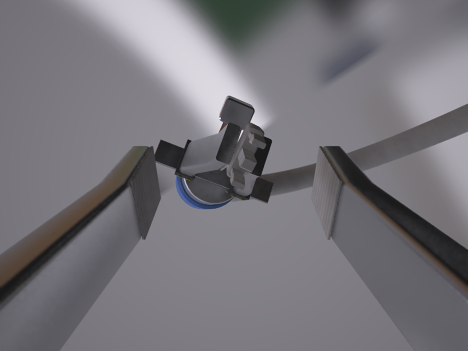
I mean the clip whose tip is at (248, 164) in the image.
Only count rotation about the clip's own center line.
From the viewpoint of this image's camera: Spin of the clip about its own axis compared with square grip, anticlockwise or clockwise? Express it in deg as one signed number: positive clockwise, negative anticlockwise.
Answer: 3
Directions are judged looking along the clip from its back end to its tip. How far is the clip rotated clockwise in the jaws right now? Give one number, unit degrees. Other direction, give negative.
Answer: -3
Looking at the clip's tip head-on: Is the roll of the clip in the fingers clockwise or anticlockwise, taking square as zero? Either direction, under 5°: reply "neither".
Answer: neither
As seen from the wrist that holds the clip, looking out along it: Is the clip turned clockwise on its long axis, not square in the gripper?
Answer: No
